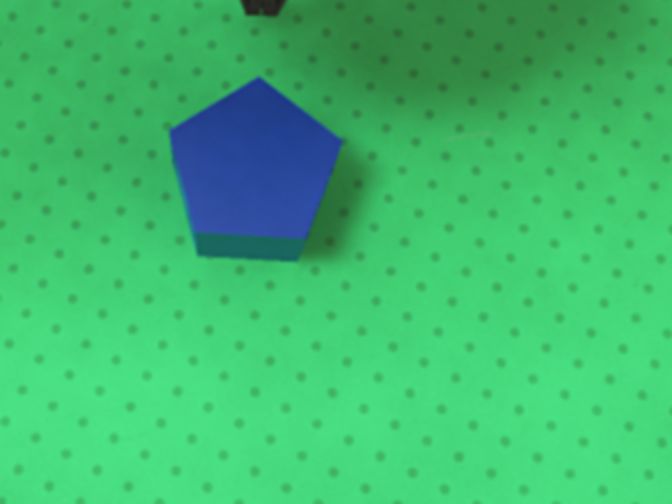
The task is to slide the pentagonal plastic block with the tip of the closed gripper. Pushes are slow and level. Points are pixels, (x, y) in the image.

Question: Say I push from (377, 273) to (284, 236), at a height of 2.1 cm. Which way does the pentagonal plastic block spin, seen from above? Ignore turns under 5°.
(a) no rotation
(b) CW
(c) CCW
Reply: b
